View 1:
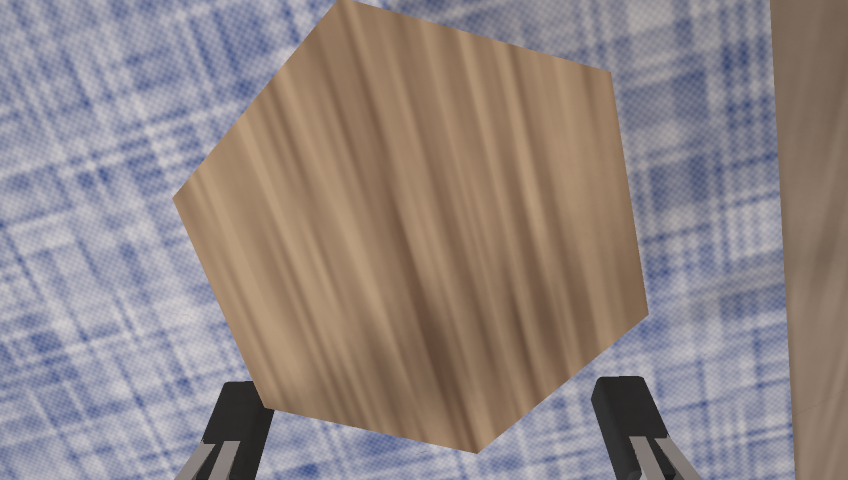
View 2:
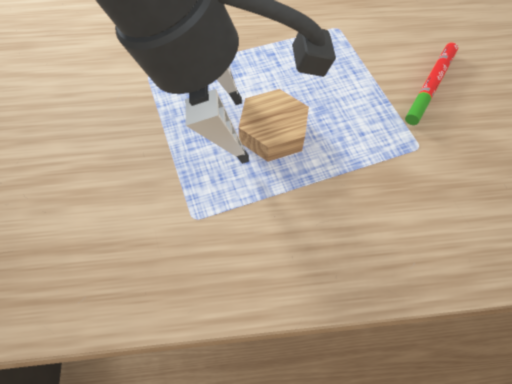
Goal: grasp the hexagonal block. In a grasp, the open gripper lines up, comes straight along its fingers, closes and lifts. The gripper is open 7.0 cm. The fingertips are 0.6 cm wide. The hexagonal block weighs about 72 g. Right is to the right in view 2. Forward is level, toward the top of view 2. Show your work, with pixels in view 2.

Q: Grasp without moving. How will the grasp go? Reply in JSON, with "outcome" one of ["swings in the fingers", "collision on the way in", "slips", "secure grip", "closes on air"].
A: Open fingertips: [239, 104] and [244, 155]
Their height above the table: 1.3 cm
Way in: clear.
The fingers overlap it by 1.5 cm from their tips.
They meet a corner or a slope.
That's too steep for friction to hold.
Answer: {"outcome": "slips"}
